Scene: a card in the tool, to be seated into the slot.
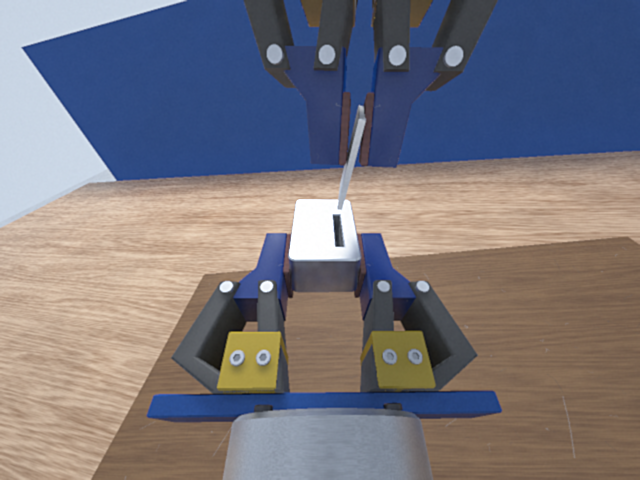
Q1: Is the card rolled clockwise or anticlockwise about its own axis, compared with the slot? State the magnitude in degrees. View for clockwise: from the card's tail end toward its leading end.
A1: 7° clockwise
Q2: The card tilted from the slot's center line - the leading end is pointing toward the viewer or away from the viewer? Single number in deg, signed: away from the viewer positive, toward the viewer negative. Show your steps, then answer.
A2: If it were straight, the card would be seen about 62° from end-on
It's seen about 64° from end-on
Its tail end leans 64 - 62 = 2° away from the viewer, so its leading end points toward the viewer
=> -2
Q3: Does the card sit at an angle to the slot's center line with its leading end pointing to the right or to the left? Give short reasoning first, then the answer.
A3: Leading end at x=341, y=196
30 mm back along its center line: x=360, y=118
If it were straight, that would be at x=346, y=116
The difference has a component of 14.3 px to the right
At about 2.93 px/mm, that's 14.3 / 2.93 = 4.9 mm
Its tail end leans asin(4.9 / 30) = 9° that way, so its leading end points to the left
=> left
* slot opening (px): x=338, y=229
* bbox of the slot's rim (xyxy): [333, 214, 344, 246]
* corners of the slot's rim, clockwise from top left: x=333, y=214, x=340, y=214, x=344, y=246, x=335, y=246
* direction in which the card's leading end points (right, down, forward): [-0.18, 0.77, 0.61]
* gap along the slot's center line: 16.7 mm
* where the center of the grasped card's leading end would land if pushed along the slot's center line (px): x=338, y=229
